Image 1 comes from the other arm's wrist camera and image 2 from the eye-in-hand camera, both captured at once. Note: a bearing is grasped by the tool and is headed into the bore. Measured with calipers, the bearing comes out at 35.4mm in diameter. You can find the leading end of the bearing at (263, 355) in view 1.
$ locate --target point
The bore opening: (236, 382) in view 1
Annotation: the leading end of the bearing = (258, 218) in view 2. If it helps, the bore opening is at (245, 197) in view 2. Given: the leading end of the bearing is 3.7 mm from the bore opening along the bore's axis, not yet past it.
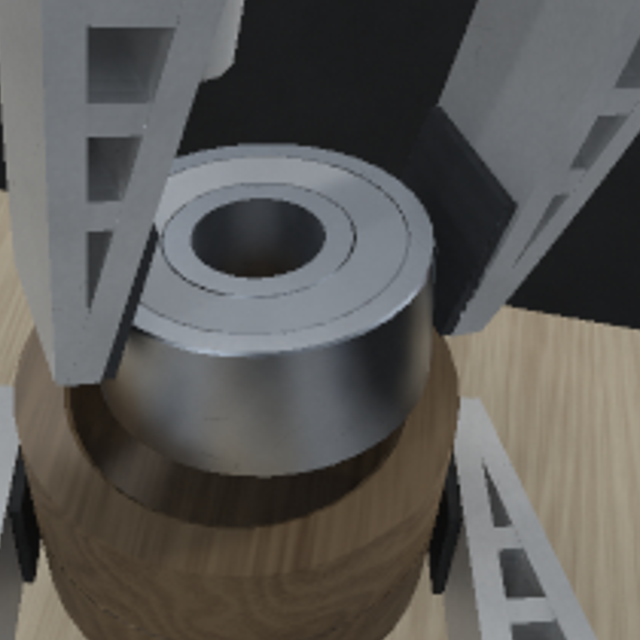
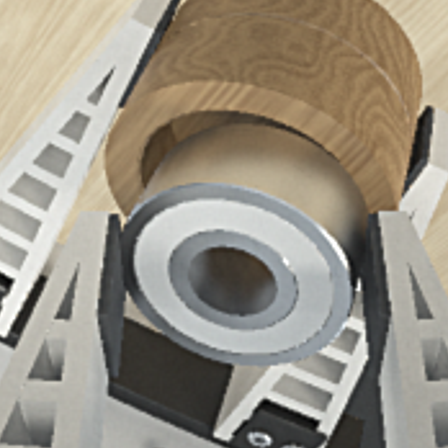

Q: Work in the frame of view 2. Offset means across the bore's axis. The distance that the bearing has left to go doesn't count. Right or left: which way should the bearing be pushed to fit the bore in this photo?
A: It should be pushed to the left.
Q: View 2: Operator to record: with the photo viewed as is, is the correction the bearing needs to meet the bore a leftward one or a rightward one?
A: Leftward
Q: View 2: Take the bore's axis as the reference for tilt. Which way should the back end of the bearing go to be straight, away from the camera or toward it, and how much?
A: Away from the camera, 10 degrees.
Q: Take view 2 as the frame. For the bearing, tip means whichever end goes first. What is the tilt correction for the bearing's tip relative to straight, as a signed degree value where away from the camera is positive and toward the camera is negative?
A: -10°
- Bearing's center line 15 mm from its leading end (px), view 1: (258, 245)
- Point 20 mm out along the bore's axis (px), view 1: (237, 258)
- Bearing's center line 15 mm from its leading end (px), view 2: (233, 277)
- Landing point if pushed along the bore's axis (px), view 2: (264, 202)
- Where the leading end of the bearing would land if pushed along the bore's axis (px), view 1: (262, 376)
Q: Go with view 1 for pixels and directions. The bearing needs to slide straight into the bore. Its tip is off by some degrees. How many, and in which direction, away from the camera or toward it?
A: 9 degrees, toward the camera.
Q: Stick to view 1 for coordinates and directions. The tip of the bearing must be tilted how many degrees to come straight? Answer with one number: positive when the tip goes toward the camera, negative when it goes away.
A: -9°
